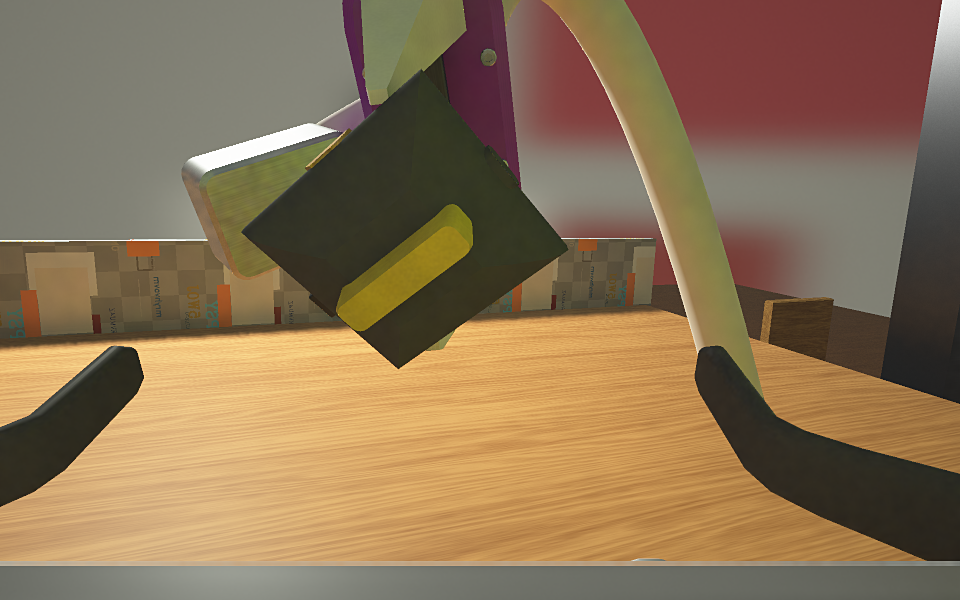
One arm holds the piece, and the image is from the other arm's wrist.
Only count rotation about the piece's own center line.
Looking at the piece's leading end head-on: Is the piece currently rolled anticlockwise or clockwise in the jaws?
anticlockwise

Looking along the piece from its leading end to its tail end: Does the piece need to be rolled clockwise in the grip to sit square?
yes

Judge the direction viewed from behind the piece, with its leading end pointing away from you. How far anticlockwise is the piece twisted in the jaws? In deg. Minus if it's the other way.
-31.6

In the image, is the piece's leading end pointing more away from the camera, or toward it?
toward

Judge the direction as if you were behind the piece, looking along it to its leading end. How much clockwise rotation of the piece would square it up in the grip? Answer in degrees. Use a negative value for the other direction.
-31.6
